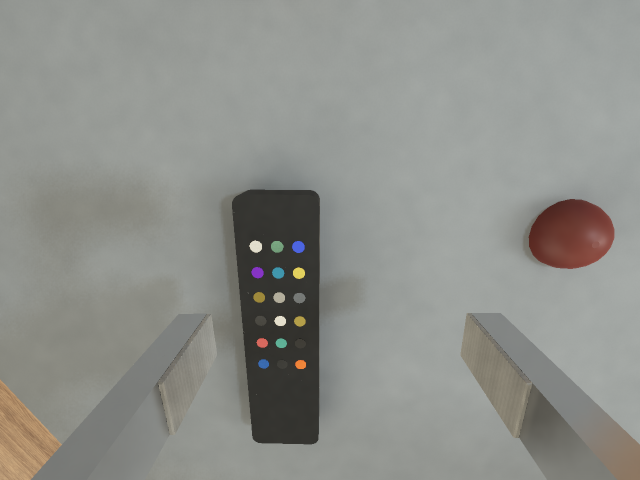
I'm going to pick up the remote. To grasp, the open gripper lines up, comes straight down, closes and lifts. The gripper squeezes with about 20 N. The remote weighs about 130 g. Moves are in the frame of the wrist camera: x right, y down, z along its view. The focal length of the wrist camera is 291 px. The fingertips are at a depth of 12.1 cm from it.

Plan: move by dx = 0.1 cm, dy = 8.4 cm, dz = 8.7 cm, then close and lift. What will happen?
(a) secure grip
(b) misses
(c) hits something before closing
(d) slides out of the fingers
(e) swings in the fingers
c

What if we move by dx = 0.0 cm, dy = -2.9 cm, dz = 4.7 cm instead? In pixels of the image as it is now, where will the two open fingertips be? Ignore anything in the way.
(244, 257) and (422, 256)

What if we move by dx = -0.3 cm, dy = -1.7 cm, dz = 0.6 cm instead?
(212, 291) and (449, 289)
